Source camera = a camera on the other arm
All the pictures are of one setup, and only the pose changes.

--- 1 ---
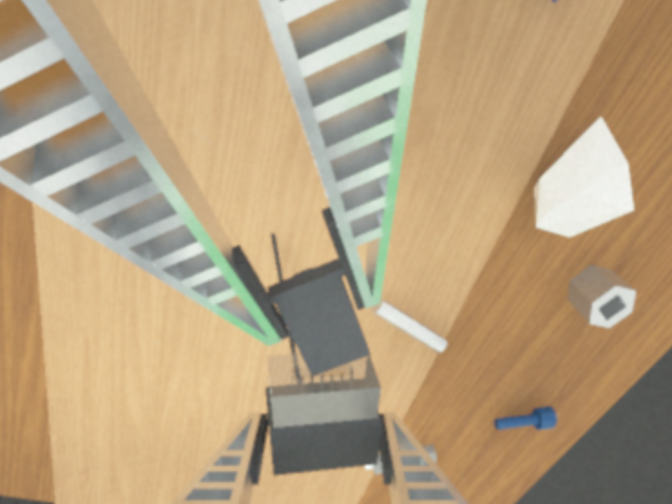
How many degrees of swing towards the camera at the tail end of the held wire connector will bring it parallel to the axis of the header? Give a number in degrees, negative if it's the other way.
-2
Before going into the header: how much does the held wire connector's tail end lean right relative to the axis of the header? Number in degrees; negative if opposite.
-21
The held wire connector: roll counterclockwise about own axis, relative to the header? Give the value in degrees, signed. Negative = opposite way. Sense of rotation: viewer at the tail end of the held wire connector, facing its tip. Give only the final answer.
0
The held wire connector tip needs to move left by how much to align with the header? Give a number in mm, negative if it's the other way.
5.1

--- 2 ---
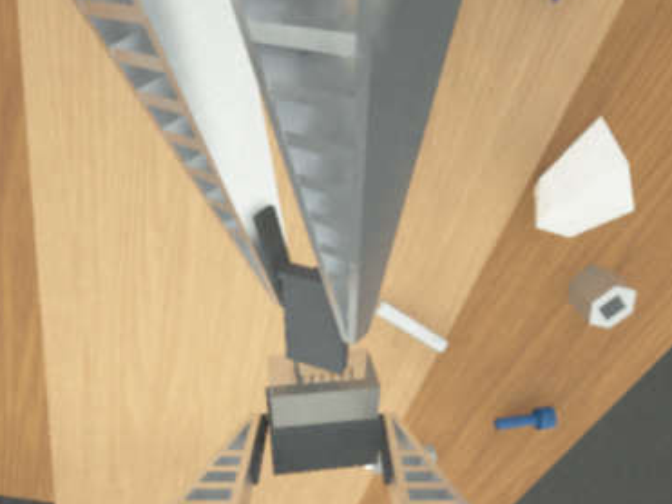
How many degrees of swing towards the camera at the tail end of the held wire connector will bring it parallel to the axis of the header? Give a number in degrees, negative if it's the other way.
-1
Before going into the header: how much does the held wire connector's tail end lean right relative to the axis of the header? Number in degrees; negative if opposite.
0
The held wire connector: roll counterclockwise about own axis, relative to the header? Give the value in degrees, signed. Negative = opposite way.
-33
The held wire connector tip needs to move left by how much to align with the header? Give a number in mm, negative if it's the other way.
-1.7

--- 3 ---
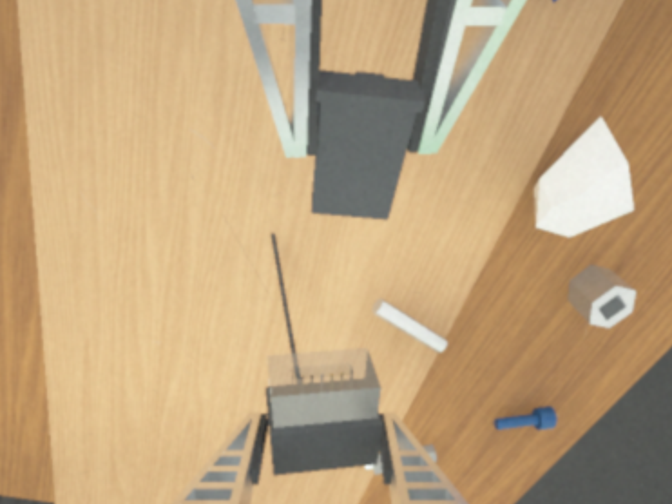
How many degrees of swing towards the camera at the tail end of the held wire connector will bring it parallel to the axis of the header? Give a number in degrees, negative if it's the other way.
-21
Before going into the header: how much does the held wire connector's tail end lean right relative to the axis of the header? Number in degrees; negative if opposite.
5
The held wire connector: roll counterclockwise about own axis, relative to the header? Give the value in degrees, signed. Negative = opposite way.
-8
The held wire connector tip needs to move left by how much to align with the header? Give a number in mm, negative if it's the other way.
5.8

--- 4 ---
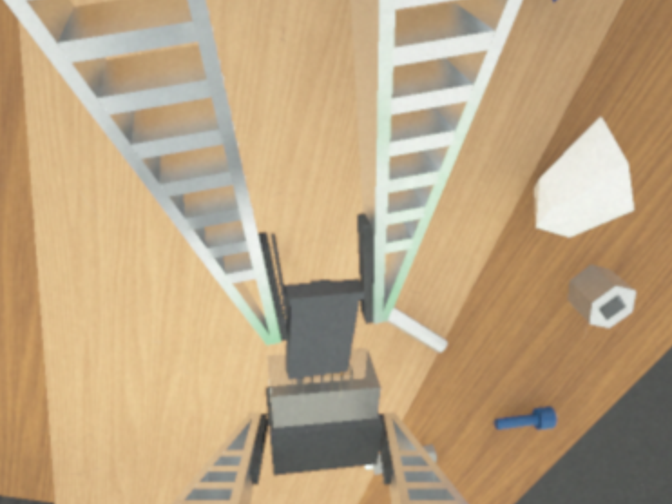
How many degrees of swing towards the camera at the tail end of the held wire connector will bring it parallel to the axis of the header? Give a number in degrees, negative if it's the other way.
-4
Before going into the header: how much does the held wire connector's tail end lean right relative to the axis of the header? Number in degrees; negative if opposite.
4
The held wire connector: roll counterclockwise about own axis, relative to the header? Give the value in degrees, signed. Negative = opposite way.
7
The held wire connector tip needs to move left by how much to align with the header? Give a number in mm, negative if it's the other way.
-1.7

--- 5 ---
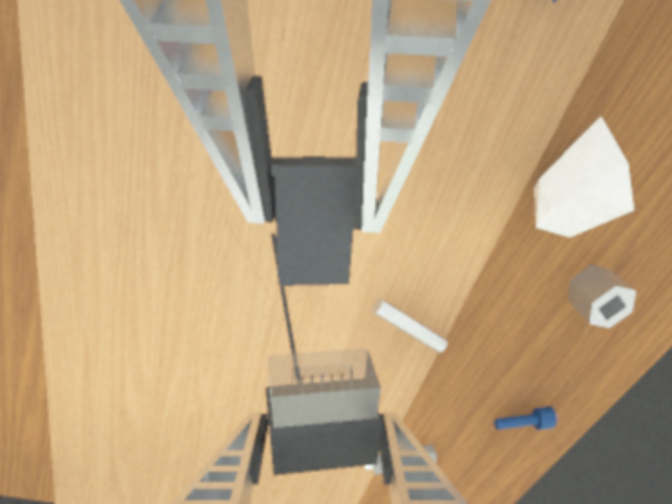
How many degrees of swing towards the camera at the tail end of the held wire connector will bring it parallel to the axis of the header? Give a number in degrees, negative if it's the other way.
1
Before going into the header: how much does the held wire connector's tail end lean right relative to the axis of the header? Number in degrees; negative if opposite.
1
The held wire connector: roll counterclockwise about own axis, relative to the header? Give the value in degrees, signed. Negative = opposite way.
-1
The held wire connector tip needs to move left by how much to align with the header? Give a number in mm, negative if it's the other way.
-2.6

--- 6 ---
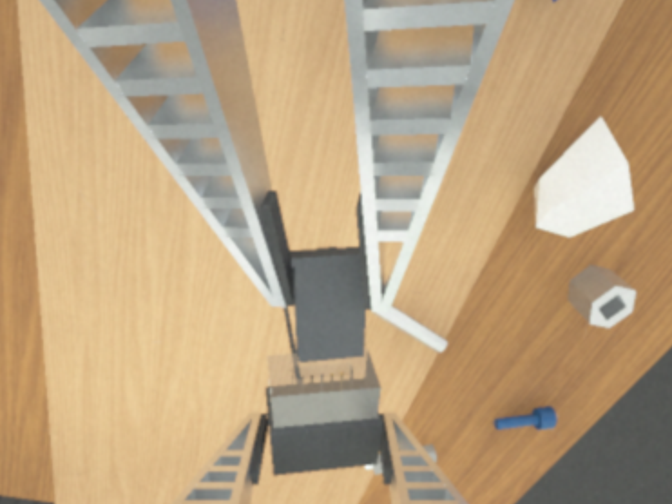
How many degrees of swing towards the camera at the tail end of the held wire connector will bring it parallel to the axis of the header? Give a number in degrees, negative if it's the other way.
8
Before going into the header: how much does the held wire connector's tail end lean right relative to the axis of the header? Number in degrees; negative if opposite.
-1
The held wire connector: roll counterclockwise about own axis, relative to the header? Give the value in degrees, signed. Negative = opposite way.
2
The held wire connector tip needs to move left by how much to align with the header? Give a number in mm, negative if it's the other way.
2.2

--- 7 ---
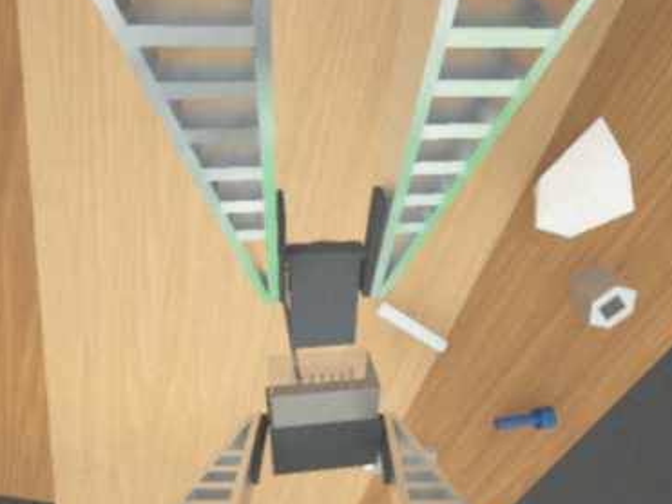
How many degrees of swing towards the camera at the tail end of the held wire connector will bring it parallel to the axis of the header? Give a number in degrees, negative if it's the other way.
0
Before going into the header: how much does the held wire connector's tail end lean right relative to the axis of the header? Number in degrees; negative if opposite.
0
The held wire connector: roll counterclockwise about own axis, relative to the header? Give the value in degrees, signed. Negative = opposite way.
0
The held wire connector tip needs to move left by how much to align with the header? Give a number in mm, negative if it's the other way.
0.0

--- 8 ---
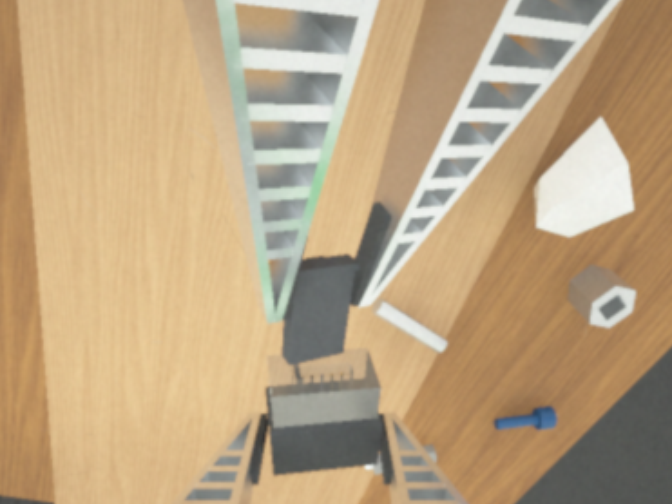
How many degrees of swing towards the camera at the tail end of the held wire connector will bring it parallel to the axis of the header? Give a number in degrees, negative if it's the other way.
4
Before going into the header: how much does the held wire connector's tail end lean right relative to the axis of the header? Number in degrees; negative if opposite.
5
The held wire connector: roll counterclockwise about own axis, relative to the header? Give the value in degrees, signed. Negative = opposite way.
20
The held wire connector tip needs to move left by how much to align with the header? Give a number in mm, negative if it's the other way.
-2.8
